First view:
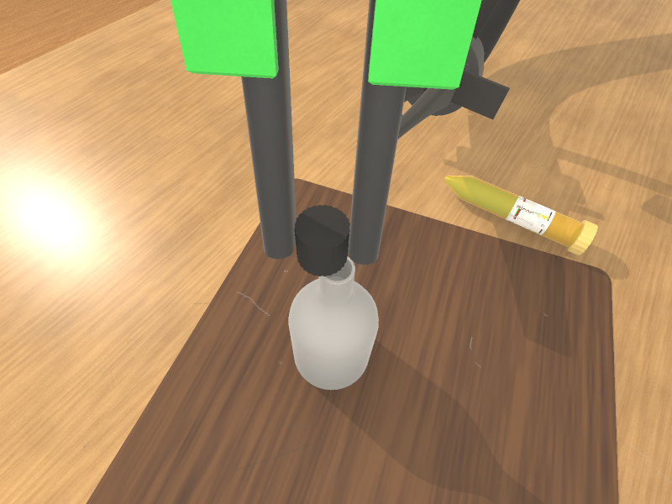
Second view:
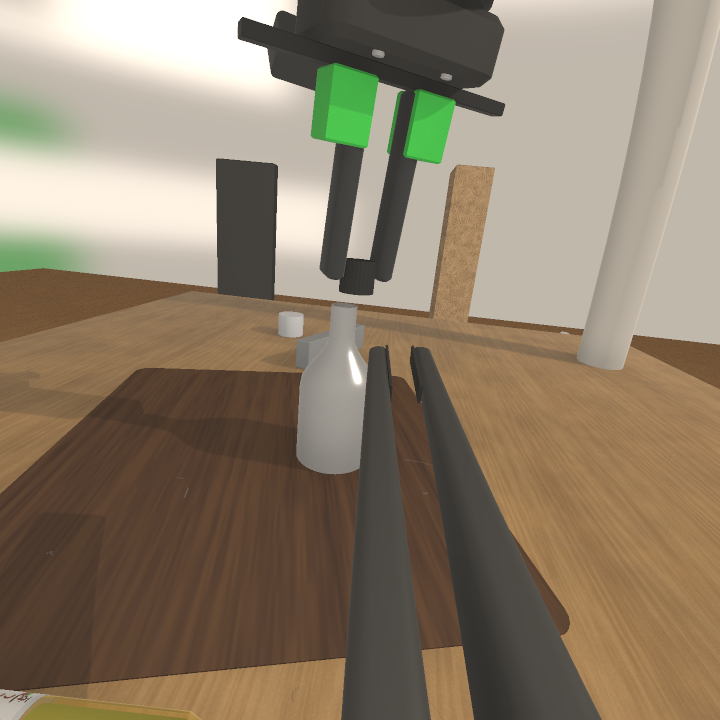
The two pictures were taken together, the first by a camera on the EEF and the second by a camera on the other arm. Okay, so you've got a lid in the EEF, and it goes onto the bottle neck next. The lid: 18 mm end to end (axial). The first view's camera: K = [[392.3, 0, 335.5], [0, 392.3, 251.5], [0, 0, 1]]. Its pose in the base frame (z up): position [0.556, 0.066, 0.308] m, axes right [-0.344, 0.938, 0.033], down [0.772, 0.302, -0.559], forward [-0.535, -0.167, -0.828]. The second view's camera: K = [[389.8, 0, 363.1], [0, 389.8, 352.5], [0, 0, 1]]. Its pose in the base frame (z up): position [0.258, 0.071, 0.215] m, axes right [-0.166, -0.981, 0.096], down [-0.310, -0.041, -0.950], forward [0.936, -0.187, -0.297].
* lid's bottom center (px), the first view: (322, 254)
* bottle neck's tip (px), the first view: (337, 268)
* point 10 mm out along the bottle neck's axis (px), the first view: (338, 254)
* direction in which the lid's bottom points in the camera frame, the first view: [-0.03, 0.56, 0.83]
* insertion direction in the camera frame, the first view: [-0.03, 0.56, 0.83]
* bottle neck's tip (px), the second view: (344, 305)
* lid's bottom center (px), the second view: (356, 292)
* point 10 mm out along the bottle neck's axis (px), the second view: (345, 287)
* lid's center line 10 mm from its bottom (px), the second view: (357, 274)
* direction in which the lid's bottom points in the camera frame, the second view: [-0.10, 0.95, 0.30]
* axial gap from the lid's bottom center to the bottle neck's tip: 7.6 mm
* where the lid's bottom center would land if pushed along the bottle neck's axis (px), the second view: (354, 305)
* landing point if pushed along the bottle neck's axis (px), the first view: (322, 265)
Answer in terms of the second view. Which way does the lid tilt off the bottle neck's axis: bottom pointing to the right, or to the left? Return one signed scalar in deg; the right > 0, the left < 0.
0
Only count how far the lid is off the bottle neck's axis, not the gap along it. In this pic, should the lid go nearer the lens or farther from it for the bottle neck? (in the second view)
Nearer
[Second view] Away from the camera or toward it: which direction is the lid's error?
Away from the camera.
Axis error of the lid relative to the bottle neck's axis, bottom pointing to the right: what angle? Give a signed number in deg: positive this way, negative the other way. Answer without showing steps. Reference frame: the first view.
0
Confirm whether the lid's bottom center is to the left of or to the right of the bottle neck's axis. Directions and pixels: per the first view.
left
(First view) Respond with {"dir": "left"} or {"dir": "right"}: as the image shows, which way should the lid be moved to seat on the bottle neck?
{"dir": "right"}
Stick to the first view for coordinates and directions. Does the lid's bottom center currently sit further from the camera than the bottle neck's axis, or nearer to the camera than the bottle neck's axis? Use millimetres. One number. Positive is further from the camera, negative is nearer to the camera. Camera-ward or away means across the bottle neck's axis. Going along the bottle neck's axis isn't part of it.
+1.1
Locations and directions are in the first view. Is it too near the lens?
No
